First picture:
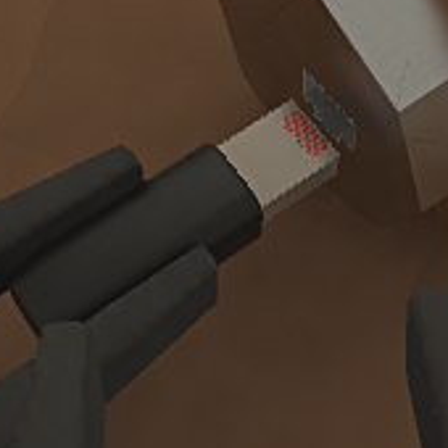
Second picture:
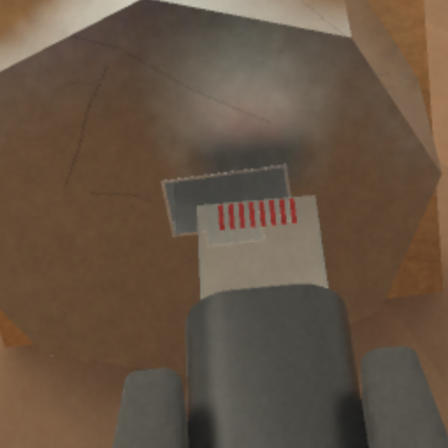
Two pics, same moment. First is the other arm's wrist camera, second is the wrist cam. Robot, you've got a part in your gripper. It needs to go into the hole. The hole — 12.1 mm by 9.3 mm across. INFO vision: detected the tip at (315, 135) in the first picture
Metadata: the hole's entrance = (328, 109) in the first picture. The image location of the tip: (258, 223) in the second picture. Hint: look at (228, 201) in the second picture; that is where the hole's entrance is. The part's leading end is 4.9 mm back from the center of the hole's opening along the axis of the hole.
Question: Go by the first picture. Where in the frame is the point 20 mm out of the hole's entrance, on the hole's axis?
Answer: (223, 178)
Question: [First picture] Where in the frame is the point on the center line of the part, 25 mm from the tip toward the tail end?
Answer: (179, 225)
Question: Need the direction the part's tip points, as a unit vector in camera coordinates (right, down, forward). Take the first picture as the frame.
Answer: [0.81, -0.49, 0.31]
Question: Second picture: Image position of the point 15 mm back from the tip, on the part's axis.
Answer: (268, 336)
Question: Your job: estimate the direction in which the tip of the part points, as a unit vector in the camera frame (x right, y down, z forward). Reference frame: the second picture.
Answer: [-0.05, -0.58, 0.82]
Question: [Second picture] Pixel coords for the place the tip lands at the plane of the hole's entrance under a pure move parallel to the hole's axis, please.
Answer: (255, 190)
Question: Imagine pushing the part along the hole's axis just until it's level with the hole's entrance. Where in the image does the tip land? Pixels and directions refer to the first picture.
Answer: (340, 119)
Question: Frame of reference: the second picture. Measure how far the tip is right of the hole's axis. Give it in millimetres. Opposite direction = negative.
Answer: 3
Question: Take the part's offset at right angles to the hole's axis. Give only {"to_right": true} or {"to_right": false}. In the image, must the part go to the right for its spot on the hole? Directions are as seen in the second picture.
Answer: {"to_right": false}
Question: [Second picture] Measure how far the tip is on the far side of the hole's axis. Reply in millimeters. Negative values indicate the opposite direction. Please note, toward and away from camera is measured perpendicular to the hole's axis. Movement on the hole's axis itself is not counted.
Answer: -1
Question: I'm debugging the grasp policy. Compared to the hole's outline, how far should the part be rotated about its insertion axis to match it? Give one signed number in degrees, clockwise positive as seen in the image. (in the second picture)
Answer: -3°
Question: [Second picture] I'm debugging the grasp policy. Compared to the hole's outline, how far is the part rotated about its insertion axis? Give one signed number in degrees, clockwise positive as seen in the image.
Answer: 3°
